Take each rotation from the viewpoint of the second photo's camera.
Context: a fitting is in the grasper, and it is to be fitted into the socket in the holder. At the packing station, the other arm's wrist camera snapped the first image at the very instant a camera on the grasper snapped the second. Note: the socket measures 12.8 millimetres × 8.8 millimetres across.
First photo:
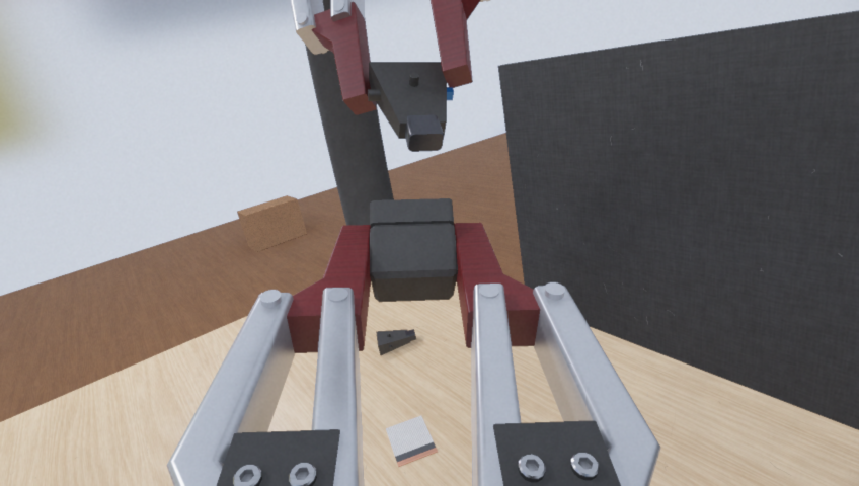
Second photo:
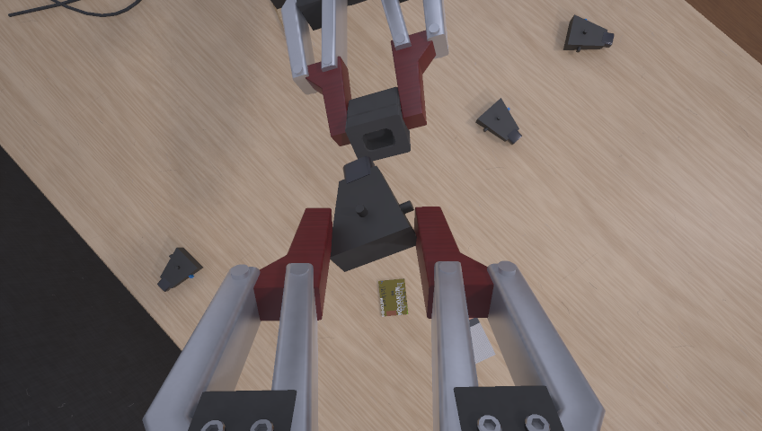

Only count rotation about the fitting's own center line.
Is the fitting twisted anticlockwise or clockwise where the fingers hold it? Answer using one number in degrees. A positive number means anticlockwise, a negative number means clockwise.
23.2
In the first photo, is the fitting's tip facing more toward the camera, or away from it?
Toward
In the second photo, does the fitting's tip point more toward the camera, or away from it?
Away
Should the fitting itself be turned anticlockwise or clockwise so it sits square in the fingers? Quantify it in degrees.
Clockwise, 23.2 degrees
